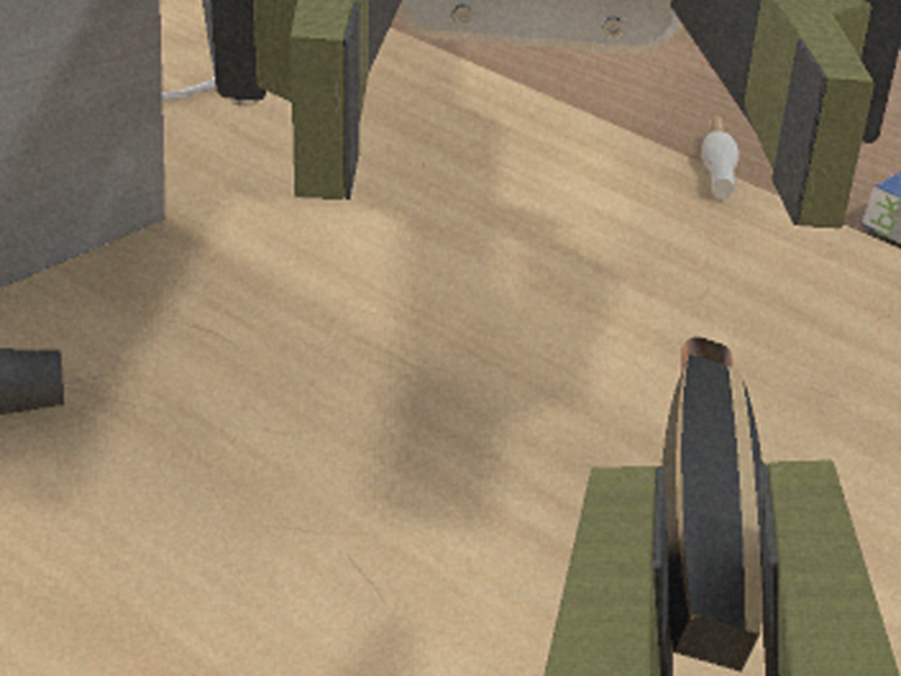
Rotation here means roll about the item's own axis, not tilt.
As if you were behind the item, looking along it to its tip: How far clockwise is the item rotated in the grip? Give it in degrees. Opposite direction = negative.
22

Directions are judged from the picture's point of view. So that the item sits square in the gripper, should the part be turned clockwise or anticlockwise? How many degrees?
Anticlockwise, 22°

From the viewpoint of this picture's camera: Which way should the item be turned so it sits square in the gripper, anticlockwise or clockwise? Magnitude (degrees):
Anticlockwise, 22°

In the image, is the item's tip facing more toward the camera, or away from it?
Away

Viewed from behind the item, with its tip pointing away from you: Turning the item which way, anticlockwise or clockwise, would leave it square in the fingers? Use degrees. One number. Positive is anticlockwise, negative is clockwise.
22
